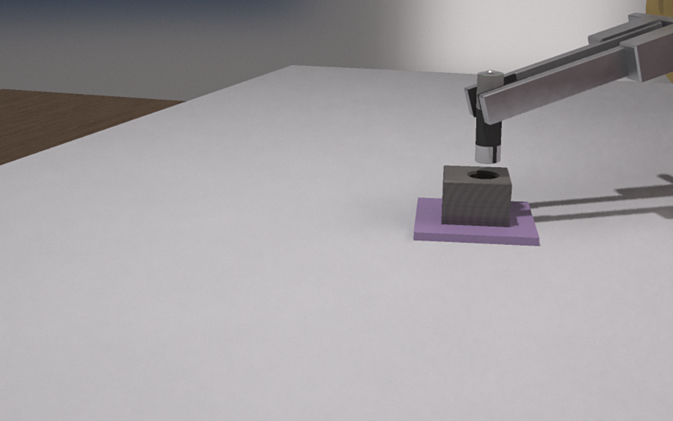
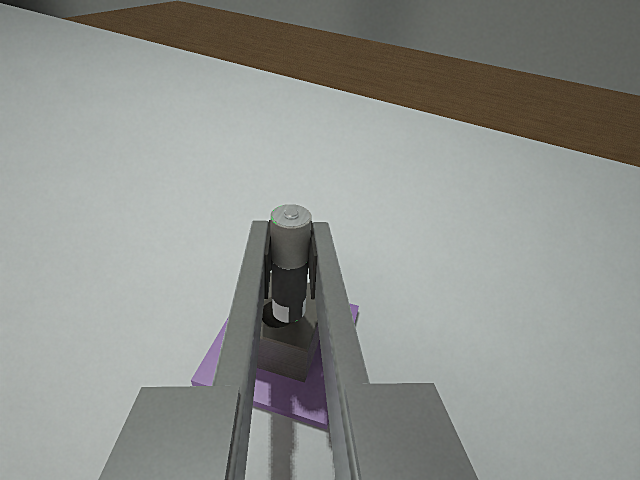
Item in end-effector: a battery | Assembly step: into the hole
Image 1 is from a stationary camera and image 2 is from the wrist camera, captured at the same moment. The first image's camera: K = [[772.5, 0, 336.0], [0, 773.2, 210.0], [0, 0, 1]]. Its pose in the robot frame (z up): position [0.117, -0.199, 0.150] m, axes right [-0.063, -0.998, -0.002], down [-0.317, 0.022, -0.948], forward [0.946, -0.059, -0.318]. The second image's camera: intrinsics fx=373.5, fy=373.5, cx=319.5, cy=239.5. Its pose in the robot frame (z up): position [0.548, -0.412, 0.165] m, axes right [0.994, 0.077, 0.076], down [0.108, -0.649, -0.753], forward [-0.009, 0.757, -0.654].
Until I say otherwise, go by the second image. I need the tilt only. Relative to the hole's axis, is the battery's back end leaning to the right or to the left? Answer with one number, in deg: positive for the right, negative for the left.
0

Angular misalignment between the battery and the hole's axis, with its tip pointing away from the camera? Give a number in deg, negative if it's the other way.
-2

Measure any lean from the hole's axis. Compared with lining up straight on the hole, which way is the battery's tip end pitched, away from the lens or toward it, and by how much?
Toward the lens, 2°

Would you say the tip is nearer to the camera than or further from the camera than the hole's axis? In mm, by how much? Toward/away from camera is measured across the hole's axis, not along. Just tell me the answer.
Nearer, 4 mm
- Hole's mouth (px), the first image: [483, 174]
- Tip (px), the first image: [487, 161]
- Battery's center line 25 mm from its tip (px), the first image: [489, 117]
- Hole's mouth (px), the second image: [277, 311]
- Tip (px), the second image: [288, 309]
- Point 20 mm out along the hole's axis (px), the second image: [277, 281]
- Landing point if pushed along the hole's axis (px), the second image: [288, 319]
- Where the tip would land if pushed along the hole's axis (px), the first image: [486, 172]
